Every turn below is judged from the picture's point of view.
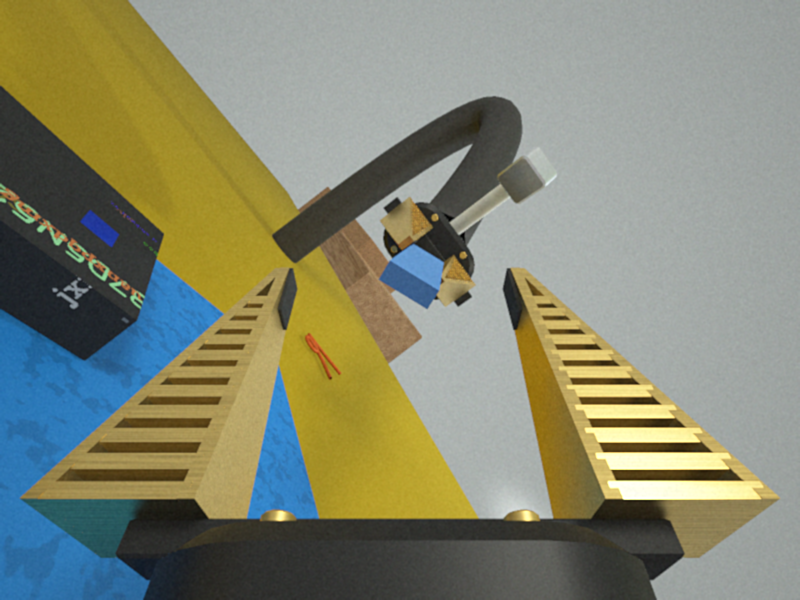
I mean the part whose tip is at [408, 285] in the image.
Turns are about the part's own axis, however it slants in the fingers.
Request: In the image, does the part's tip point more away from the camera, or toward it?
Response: Toward
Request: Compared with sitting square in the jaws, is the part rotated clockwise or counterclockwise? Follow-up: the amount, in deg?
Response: 21° counterclockwise
